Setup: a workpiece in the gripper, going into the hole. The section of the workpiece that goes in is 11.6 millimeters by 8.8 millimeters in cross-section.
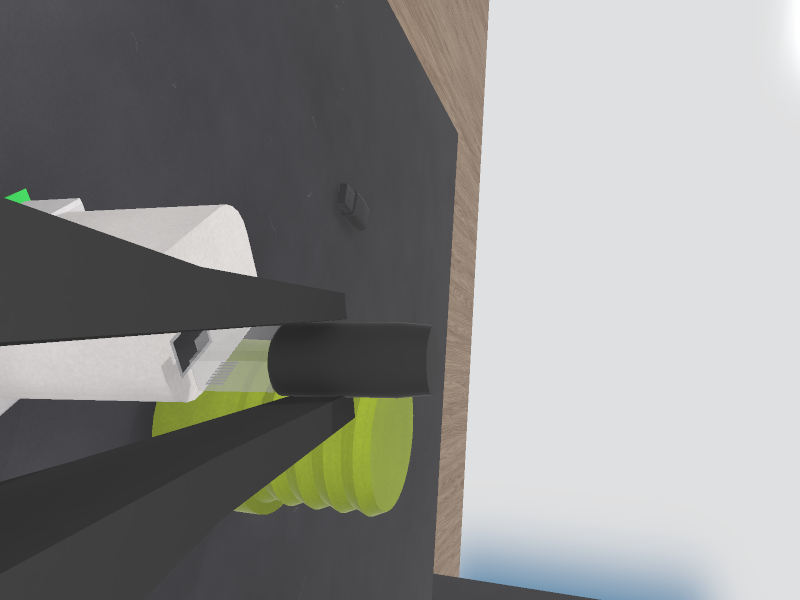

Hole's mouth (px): (192, 341)
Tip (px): (207, 358)
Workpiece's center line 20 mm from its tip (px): (307, 359)
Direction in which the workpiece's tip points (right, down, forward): [-0.98, 0.01, 0.21]
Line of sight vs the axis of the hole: 60°
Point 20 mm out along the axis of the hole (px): (286, 341)
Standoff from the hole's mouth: 0.0062 m
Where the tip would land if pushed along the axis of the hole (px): (177, 358)
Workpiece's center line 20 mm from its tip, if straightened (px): (307, 359)
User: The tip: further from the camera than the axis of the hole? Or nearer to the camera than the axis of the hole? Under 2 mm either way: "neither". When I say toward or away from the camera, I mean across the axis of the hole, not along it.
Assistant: Nearer
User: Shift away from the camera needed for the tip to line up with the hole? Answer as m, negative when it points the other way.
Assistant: 0.0051
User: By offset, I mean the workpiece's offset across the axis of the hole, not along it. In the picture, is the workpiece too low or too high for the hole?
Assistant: It's too low in the picture.
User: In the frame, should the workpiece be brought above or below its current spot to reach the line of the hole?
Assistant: Above
